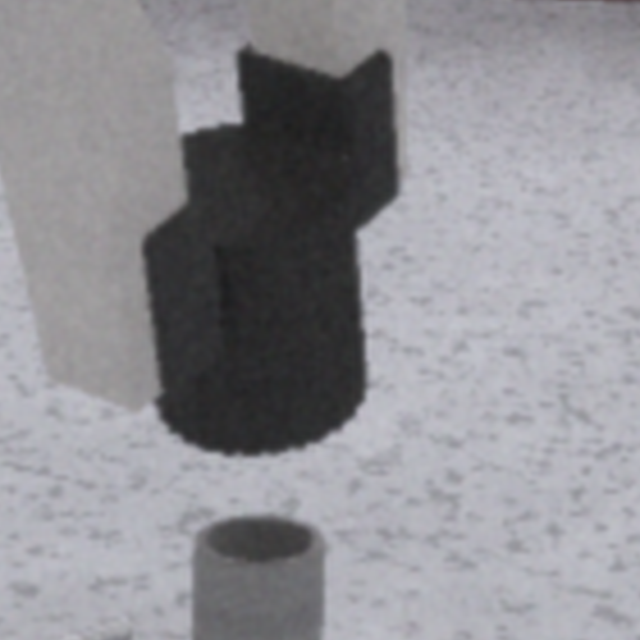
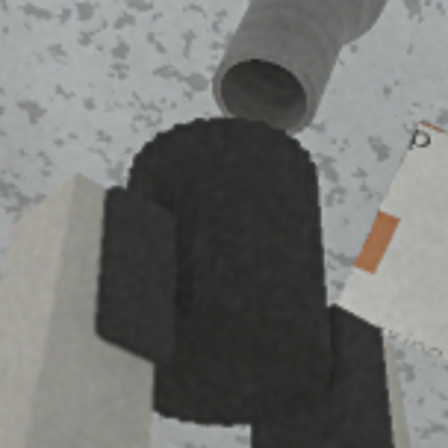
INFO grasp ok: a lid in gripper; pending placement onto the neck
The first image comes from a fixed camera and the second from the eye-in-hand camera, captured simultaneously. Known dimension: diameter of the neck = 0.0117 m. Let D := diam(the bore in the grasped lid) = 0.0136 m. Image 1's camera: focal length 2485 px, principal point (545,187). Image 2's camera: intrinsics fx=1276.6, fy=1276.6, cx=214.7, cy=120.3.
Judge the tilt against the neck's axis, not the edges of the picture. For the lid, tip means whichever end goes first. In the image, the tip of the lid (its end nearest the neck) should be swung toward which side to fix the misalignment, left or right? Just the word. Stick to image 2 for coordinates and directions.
right
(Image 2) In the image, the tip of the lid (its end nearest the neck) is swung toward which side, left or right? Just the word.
left
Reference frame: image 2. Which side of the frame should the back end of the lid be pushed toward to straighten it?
Left
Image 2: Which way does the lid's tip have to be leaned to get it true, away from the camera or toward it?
Away
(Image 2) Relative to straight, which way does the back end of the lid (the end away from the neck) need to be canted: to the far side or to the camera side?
Camera side
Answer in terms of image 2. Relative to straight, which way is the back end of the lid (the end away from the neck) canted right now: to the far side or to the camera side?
Far side
